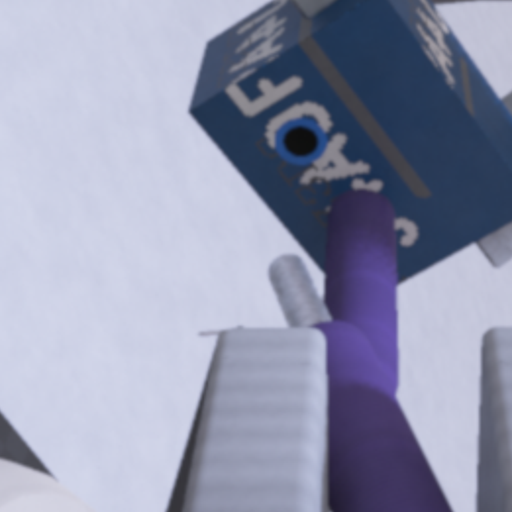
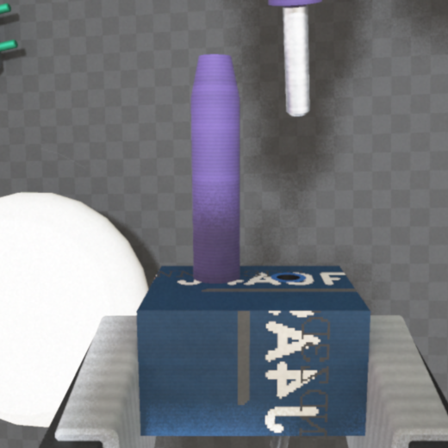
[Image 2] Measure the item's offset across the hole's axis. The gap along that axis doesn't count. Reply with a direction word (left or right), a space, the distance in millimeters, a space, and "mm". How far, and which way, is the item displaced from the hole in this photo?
right 1 mm
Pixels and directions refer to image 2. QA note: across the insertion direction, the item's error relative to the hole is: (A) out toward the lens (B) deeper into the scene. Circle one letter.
A
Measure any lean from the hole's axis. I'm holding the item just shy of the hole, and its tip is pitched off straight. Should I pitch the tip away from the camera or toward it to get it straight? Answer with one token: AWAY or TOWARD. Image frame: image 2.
TOWARD
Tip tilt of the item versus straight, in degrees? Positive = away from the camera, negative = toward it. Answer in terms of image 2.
+15.9°
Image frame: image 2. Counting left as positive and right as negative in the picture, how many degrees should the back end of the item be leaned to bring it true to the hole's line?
-2.6°
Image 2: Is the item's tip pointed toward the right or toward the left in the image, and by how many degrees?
Toward the right, 2.6°
